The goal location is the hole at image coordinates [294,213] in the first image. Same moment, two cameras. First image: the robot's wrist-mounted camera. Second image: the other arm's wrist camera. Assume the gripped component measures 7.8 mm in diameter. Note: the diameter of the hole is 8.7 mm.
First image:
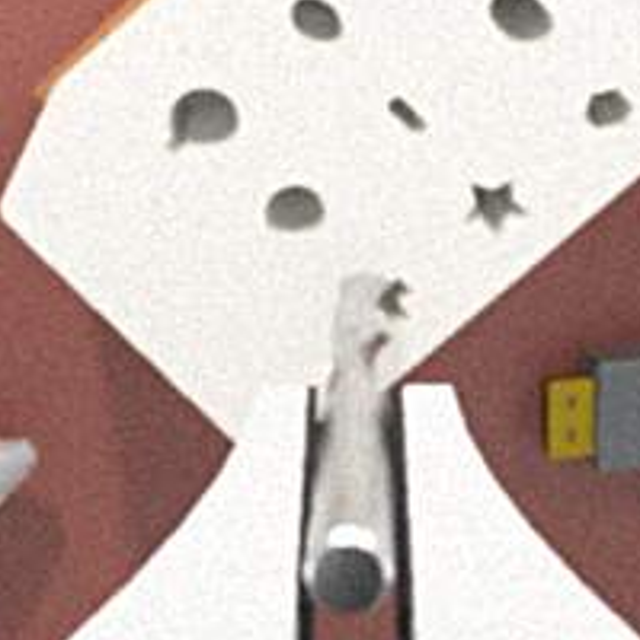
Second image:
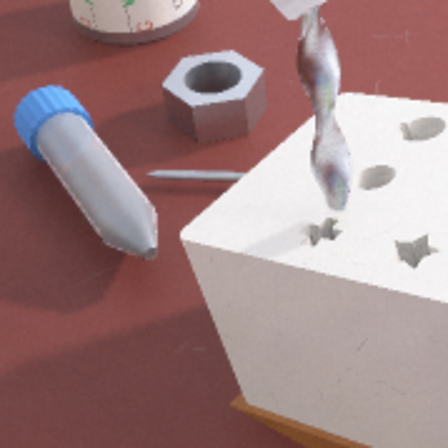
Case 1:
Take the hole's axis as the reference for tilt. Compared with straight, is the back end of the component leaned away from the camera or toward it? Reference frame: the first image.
Toward the camera
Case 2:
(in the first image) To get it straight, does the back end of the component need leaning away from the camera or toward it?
Away from the camera
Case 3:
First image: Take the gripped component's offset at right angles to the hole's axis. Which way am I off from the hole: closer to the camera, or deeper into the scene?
Deeper into the scene.
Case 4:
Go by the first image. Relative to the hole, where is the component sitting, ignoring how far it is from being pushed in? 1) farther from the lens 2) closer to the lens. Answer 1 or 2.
1
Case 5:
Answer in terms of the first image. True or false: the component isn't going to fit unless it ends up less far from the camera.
True
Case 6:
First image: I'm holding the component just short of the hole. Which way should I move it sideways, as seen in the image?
Left.
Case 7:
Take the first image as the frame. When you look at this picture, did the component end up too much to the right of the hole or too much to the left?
right
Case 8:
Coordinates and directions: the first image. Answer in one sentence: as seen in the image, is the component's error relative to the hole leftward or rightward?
Its error is rightward.
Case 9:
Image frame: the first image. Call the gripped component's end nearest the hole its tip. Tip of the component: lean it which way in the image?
Left
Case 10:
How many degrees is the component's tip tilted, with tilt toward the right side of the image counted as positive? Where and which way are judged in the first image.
4°
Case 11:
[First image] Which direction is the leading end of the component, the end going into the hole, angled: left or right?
right
